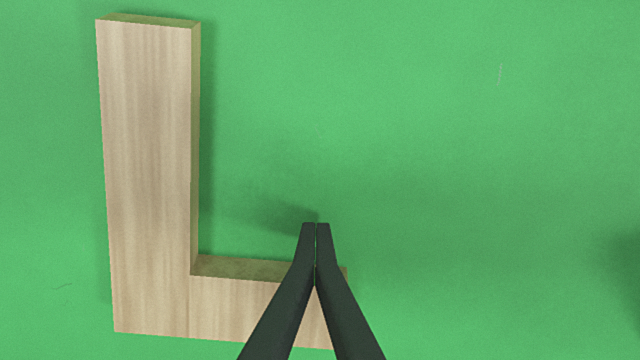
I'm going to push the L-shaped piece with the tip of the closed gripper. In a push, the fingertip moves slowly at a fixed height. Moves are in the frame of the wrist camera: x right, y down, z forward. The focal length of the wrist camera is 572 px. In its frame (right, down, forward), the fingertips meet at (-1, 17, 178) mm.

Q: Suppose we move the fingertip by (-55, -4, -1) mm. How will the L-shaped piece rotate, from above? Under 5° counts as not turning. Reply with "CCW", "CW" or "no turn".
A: no turn

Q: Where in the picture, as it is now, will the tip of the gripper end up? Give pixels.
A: (138, 223)

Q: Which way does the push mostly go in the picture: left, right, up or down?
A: left

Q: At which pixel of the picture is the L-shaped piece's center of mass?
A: (194, 229)

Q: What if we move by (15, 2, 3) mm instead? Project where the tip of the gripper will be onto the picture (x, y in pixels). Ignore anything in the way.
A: (362, 240)

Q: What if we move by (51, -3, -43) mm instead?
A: (530, 240)
